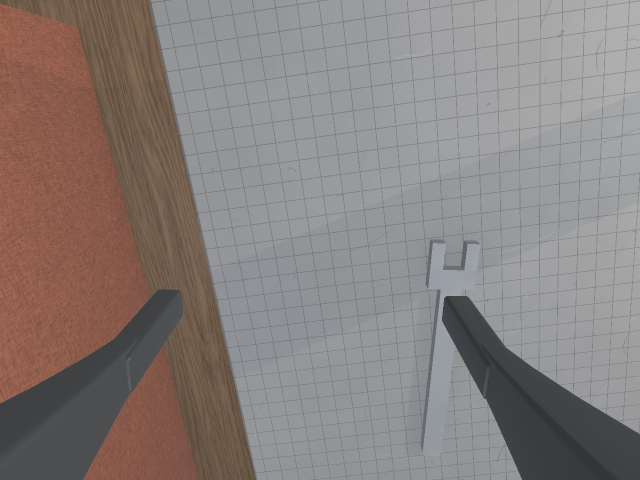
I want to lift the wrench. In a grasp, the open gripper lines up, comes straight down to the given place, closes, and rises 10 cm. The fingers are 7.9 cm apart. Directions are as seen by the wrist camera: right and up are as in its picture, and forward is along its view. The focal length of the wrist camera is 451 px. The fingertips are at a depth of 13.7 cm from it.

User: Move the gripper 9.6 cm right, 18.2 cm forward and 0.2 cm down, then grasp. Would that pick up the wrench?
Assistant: Yes

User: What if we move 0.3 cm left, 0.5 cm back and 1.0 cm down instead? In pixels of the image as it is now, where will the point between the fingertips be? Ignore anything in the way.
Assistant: (300, 344)

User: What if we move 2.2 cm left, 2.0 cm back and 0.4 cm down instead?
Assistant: (226, 332)

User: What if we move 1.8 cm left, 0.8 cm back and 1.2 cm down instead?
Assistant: (250, 350)

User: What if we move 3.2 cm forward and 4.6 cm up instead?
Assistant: (314, 170)
